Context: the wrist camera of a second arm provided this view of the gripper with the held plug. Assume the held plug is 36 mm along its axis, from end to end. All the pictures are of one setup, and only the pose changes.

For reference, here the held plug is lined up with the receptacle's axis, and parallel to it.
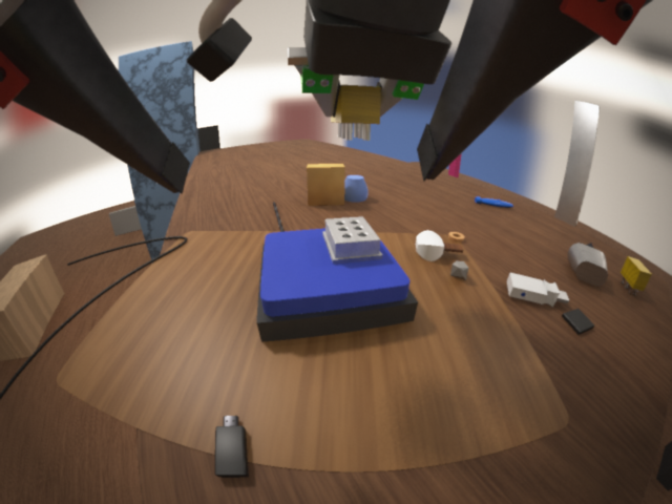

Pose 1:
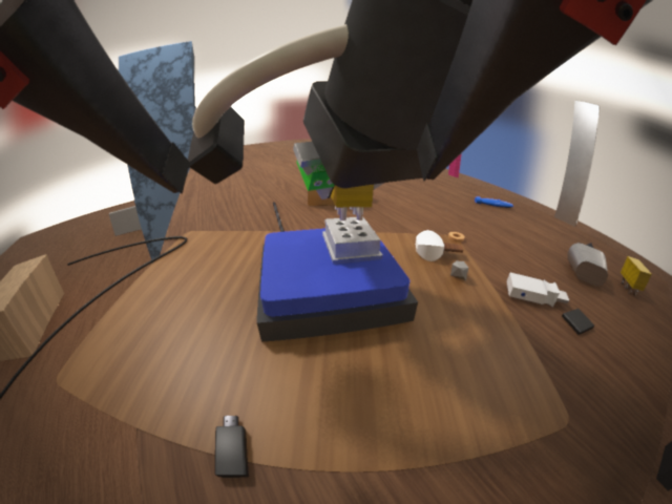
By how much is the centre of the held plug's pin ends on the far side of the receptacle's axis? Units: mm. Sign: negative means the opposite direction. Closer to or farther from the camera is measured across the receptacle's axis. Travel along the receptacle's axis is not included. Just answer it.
-0.6
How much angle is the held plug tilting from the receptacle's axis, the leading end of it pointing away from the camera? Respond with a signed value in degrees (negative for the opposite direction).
-0.9
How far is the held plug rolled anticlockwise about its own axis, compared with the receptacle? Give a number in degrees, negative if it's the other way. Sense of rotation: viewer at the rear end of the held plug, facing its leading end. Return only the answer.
-2.4
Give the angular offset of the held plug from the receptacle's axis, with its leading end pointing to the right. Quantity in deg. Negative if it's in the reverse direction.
-1.9
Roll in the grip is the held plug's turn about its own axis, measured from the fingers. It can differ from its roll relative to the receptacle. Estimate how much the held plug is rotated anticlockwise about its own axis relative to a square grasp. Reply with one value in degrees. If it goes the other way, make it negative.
-16.9
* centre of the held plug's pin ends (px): x=348, y=213

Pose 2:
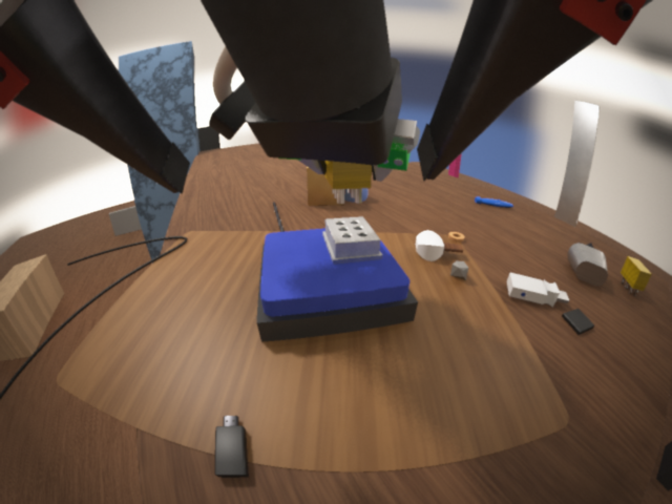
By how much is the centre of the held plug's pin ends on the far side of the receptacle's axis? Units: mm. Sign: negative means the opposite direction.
-6.4
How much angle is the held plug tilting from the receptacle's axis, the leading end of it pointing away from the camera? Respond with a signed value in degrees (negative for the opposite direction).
0.0
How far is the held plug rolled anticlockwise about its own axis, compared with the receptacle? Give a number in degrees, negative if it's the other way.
-1.3
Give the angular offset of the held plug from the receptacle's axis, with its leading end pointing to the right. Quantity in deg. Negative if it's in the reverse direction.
0.0
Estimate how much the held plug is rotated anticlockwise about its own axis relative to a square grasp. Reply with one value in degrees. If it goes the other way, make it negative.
30.4
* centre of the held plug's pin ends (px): x=345, y=197

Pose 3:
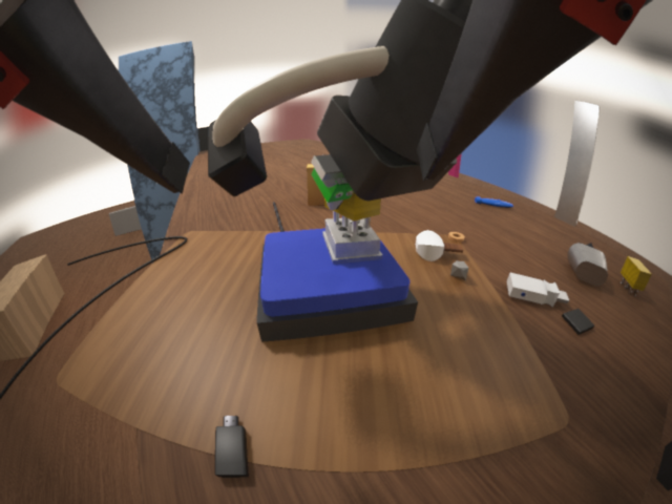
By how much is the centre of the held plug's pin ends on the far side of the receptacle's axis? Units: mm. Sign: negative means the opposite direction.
3.1
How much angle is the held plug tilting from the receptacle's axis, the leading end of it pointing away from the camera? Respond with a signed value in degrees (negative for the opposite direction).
0.0
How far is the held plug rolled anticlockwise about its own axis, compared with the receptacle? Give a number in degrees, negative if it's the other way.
23.9
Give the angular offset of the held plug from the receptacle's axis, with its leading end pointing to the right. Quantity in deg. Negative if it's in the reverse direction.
0.0
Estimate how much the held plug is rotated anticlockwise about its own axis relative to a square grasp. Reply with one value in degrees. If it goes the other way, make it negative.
0.0
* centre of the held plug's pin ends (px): x=351, y=224

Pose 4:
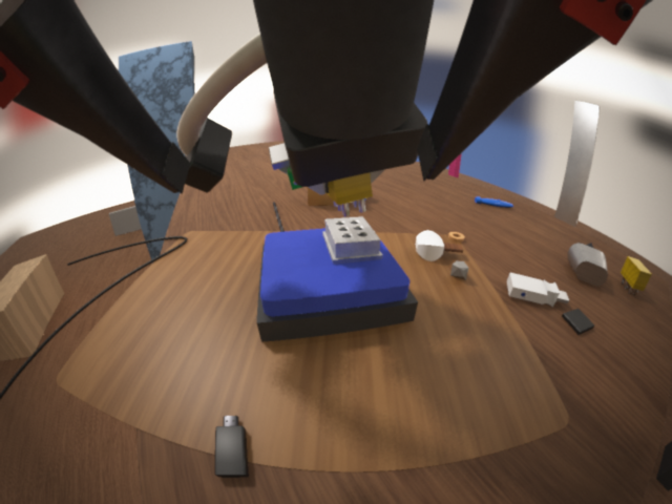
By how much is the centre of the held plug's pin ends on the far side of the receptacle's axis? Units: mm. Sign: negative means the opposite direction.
-2.9
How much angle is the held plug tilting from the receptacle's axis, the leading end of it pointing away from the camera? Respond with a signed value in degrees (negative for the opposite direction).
2.6
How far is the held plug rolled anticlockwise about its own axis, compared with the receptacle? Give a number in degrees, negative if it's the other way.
4.9
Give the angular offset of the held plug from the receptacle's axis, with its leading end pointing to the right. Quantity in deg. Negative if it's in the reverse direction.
10.0
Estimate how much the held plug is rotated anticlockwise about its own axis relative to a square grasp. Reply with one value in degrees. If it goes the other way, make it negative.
4.8
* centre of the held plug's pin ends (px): x=349, y=207

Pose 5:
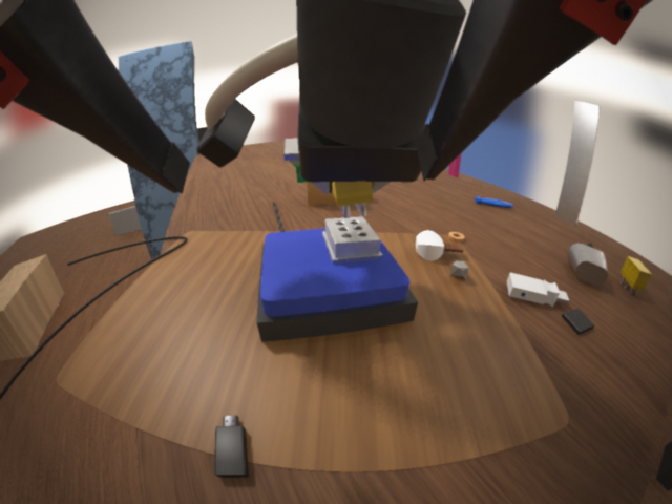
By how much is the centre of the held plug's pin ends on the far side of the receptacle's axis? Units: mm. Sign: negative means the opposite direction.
4.7
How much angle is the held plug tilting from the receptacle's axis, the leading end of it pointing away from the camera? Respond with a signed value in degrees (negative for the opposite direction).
-1.6
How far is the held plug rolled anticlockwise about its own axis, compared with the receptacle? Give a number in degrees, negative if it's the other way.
-6.0
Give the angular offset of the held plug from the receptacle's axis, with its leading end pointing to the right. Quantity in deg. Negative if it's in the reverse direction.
7.2
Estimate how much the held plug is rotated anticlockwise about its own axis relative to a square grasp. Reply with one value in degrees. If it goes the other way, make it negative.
-0.2
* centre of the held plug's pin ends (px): x=353, y=211

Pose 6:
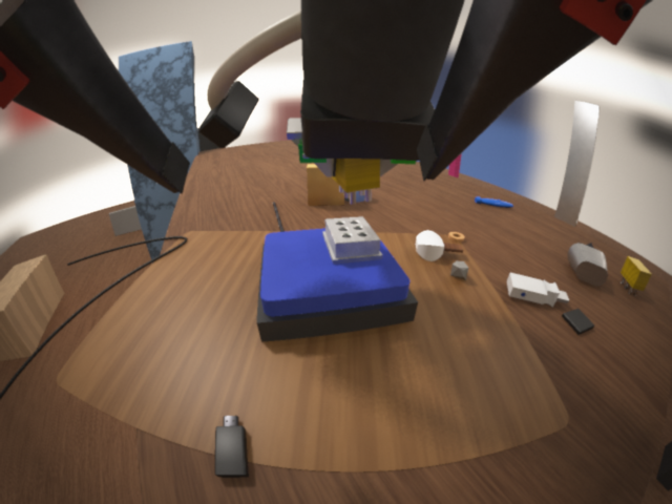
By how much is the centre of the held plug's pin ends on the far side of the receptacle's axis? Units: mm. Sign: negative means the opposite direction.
6.0
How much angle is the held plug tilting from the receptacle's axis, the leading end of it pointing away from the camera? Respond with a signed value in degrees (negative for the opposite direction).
6.5
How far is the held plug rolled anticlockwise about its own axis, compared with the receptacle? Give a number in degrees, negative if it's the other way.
5.8
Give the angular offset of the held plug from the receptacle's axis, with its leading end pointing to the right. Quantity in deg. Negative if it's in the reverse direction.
3.7
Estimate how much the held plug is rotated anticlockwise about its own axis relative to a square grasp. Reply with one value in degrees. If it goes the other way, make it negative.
13.0
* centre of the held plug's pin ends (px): x=354, y=195
